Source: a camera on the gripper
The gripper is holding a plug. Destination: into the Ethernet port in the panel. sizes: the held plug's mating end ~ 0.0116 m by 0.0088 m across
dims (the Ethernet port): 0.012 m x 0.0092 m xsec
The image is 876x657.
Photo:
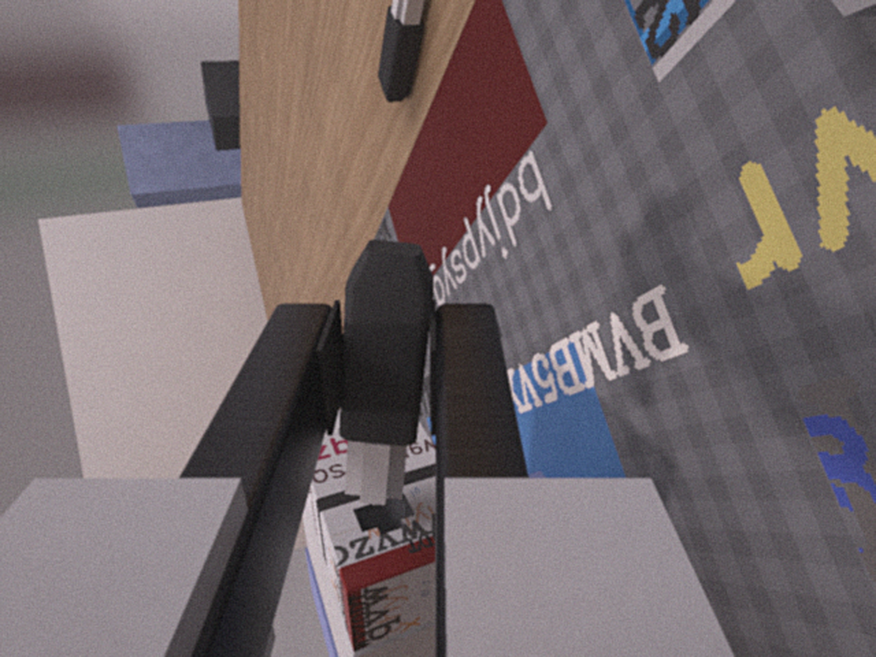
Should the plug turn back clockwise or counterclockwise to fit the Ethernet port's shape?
counterclockwise
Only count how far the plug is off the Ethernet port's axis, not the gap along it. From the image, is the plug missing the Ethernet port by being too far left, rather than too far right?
Yes
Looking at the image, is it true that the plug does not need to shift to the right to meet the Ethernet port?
No
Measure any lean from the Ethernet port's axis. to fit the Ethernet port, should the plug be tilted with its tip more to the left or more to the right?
right
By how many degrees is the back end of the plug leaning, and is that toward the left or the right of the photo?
7°, toward the right.
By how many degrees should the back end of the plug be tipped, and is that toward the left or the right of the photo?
7°, toward the left.
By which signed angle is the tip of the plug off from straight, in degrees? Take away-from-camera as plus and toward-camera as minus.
-3°
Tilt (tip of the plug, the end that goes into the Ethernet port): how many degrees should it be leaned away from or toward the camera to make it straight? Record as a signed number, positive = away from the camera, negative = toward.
3°
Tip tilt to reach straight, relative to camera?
3° away from the camera.
